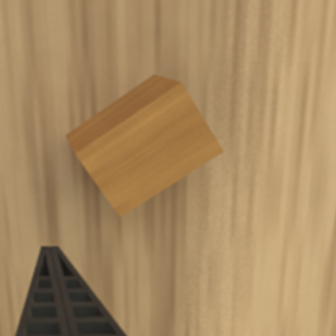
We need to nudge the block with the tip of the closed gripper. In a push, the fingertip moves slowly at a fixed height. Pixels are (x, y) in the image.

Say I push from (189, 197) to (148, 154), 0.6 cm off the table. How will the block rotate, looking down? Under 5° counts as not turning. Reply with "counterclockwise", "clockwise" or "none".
none
